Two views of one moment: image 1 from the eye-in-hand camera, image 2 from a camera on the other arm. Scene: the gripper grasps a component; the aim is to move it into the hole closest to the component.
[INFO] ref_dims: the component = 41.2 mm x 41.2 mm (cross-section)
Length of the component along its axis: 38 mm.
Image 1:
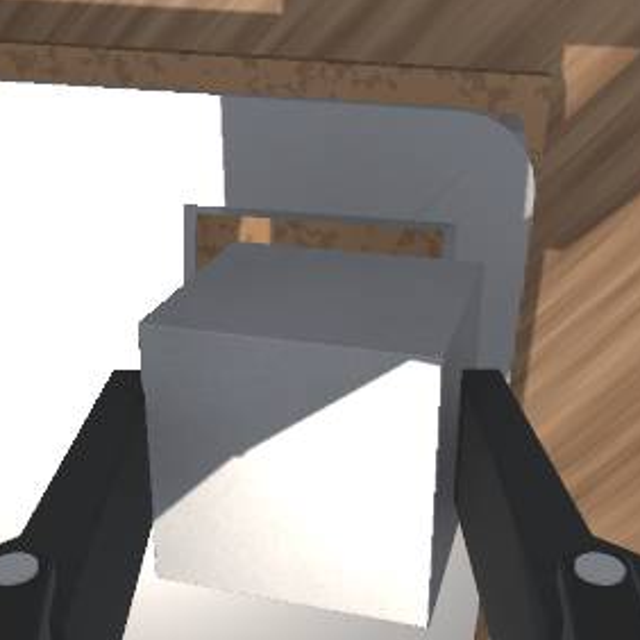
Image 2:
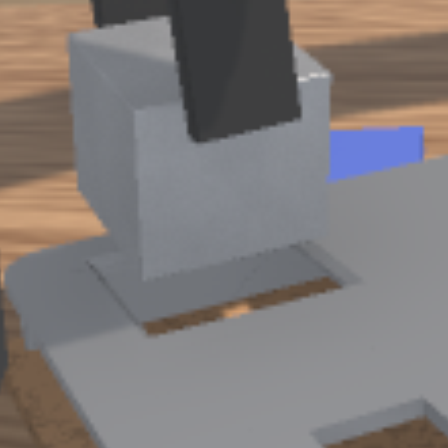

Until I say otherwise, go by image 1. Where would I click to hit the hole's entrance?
(311, 341)
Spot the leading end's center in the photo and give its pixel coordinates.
(353, 367)
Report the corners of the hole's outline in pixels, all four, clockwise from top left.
(193, 215), (444, 234), (421, 458), (192, 437)
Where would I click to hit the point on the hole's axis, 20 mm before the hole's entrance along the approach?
(300, 388)
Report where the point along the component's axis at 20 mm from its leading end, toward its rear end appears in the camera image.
(321, 420)
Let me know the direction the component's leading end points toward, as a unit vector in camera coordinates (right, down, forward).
[0.29, -0.38, 0.88]
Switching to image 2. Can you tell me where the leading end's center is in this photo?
(198, 213)
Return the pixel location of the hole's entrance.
(217, 270)
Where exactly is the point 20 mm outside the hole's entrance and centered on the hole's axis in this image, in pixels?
(207, 182)
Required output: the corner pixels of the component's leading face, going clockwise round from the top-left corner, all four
(77, 190), (246, 153), (327, 237), (142, 282)
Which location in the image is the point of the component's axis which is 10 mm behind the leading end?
(197, 172)
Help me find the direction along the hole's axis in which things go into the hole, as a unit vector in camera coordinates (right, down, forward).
[0.09, 0.94, 0.32]
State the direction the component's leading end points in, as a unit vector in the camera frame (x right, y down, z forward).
[-0.01, 0.88, 0.47]
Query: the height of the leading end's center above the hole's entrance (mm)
11
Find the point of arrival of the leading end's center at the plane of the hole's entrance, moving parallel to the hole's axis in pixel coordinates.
(204, 258)
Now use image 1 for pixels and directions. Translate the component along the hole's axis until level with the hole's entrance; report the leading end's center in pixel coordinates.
(356, 343)
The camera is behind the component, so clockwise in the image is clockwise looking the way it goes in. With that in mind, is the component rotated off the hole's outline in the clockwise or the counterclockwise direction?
It's rotated off in the counterclockwise direction.
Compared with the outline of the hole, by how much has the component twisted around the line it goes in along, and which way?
Anticlockwise, 3°.
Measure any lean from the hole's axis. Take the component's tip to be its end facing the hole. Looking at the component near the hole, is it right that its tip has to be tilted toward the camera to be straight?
No
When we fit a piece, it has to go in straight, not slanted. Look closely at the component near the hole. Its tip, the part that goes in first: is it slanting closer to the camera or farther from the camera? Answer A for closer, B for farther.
A
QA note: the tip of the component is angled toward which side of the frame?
Right
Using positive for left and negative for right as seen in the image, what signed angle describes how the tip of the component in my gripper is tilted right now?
-11°
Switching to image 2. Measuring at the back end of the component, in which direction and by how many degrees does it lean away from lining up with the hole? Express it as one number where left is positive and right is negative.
-5°
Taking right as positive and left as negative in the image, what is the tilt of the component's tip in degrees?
-5°
